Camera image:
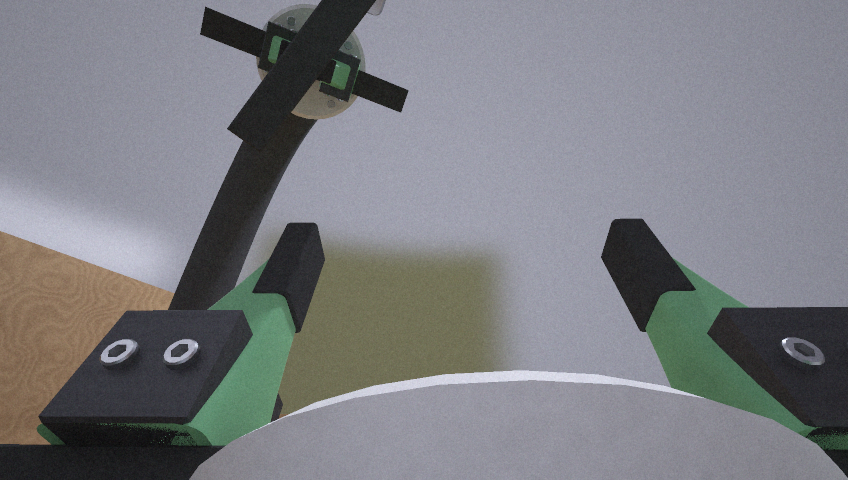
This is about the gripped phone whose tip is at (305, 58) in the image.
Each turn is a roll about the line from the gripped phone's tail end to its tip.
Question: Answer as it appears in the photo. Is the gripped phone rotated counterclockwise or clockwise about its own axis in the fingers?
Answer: clockwise
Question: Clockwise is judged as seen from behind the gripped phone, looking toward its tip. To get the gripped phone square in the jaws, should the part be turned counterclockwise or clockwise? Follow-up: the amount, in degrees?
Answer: clockwise, 21 deg
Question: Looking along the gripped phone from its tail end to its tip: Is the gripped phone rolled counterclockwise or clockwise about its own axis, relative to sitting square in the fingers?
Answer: counterclockwise
